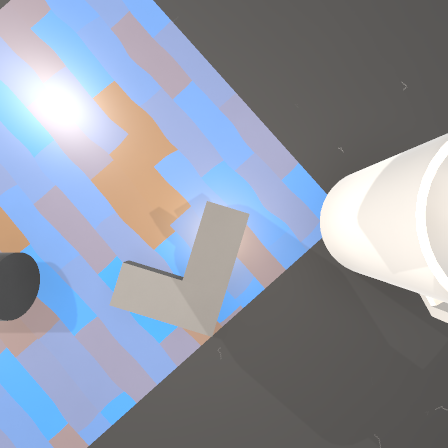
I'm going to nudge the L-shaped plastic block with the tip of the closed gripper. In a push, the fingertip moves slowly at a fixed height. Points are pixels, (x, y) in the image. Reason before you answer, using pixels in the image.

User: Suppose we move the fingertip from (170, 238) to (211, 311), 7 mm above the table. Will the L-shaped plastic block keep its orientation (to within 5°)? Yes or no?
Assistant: Center of mass: (189, 275)
Looking along the push, its line passes 1 mm left of the center of mass.
The fingertip meets that side 44° from head-on, so it slides along it, and the force ends up left of the center of mass.
That turns it clockwise.
Answer: No
